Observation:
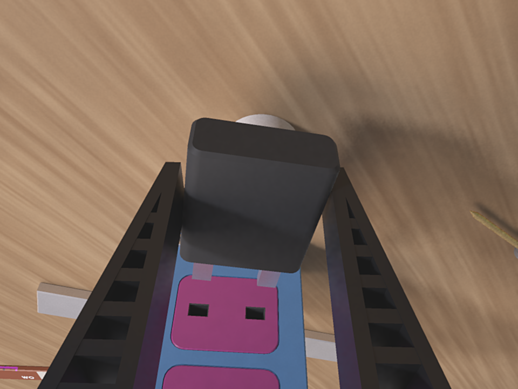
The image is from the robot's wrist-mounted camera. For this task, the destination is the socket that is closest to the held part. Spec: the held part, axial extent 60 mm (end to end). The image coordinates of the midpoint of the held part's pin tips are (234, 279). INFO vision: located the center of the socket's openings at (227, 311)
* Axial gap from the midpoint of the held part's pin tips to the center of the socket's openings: 26.9 mm
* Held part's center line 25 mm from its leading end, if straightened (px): (238, 232)

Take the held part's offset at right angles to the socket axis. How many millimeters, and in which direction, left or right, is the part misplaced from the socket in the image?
1.6 mm, right

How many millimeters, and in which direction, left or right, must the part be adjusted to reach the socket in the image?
1.6 mm, left

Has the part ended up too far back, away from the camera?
No

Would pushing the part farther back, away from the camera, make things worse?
No

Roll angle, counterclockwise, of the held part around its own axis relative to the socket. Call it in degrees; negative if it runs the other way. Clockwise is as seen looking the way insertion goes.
0.0

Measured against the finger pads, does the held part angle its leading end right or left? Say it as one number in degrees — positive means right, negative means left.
-8.1
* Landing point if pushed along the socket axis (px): (230, 318)
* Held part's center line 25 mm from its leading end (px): (244, 233)
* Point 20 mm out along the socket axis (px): (229, 282)

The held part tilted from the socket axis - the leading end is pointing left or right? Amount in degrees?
4.5 deg left

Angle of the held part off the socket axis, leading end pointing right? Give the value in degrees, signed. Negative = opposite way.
-4.5
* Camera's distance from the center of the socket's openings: 18.1 cm
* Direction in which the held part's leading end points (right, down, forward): [-0.17, 0.69, 0.71]
